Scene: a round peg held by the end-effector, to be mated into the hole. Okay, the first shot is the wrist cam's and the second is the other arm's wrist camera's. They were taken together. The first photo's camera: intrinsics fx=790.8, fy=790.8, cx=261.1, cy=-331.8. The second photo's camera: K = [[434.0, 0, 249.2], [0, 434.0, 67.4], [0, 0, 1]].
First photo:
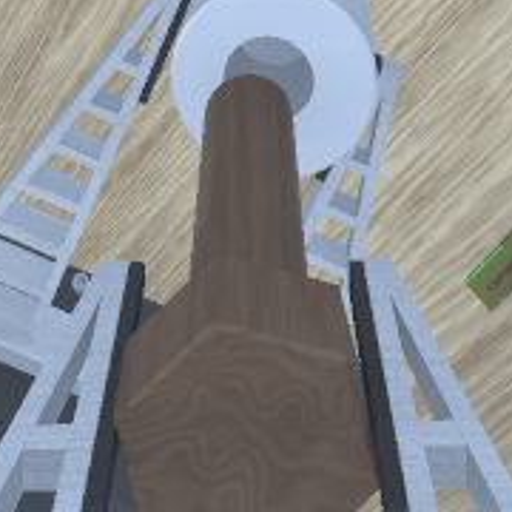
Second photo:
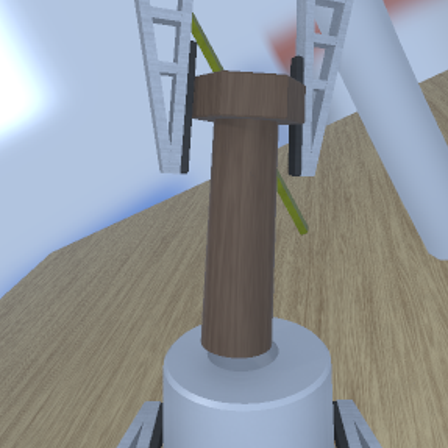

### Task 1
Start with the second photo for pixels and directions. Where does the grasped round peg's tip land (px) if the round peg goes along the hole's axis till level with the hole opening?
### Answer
(236, 363)
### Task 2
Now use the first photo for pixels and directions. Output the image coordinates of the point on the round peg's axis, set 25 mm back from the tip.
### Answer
(248, 206)
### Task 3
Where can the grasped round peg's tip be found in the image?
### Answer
(248, 117)
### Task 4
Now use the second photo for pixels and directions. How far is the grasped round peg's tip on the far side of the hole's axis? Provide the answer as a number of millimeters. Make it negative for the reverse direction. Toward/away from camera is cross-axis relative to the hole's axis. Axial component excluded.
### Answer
-5.9
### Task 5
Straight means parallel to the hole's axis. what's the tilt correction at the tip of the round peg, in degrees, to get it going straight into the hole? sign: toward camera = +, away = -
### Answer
-5°
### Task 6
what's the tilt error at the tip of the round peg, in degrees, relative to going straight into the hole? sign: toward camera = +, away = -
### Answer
+5°
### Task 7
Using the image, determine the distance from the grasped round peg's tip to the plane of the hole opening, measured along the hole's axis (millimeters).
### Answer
5.2
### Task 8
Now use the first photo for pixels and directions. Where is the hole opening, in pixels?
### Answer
(268, 79)
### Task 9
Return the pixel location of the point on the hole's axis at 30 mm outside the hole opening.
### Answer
(256, 186)
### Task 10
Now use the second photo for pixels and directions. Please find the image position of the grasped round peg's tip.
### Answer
(236, 341)
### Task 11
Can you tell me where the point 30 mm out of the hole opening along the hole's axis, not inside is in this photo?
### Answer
(240, 232)
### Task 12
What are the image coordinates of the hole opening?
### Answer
(243, 350)
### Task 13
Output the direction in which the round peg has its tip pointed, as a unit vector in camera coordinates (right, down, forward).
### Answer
[-0.04, 0.98, -0.19]
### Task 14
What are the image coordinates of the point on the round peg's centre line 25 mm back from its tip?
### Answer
(241, 236)
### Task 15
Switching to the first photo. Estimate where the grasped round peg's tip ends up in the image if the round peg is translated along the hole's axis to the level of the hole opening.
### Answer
(250, 101)
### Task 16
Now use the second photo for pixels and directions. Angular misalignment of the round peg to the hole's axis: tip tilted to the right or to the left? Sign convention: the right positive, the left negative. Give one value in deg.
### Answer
-4
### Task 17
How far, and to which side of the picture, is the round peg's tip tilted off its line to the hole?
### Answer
4° to the left
